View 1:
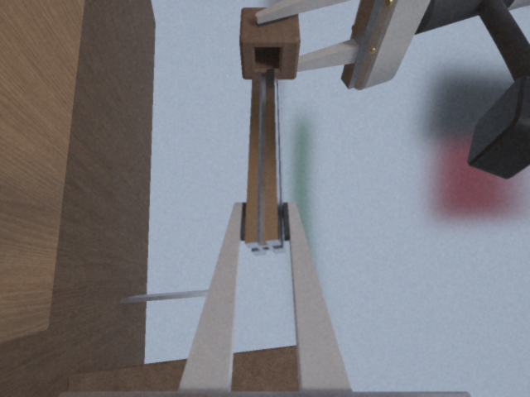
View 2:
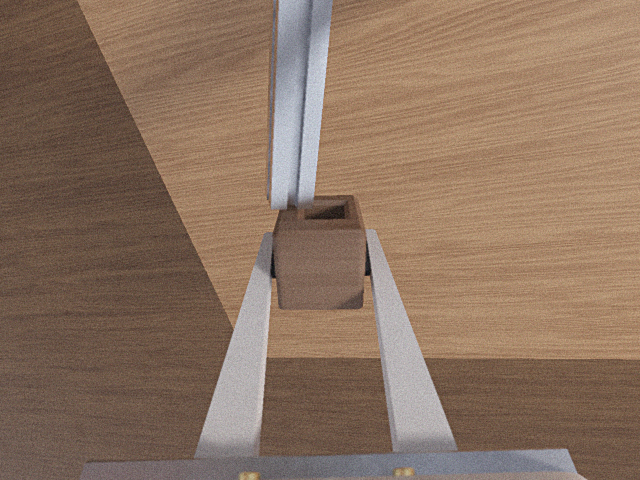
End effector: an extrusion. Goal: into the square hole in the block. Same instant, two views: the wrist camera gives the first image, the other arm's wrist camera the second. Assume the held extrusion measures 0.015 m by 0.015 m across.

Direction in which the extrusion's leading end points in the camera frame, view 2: [-0.10, 0.89, 0.45]
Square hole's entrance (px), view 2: (323, 209)
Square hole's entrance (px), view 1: (267, 60)
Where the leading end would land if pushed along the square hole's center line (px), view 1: (266, 77)
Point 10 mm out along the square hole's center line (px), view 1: (267, 71)
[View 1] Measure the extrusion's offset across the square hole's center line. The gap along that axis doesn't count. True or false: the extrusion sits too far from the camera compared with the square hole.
True
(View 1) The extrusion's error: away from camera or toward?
Away from the camera.
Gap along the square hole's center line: 3 mm
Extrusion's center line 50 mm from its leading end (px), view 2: (297, 49)
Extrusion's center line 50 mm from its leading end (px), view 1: (266, 134)
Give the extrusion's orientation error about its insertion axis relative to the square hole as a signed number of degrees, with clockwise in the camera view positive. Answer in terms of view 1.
-16°
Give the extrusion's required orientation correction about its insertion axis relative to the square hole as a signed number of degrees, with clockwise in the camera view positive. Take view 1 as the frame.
16°
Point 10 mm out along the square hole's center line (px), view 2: (323, 183)
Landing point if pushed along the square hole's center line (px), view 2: (288, 209)
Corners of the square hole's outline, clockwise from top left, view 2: (303, 201), (343, 201), (346, 217), (301, 217)
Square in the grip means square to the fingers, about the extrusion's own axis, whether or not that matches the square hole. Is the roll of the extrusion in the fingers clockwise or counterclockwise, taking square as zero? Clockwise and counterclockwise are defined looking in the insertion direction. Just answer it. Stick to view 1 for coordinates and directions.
Counterclockwise
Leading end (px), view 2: (288, 201)
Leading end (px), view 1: (266, 80)
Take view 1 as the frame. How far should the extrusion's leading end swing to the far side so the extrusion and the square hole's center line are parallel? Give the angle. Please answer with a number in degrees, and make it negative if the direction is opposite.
-7
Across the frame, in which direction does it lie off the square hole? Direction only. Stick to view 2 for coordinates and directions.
left
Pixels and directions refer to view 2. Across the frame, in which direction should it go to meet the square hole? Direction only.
right
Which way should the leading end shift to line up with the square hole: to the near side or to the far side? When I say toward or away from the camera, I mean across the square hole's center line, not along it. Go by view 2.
Near side
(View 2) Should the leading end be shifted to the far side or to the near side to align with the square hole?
Near side
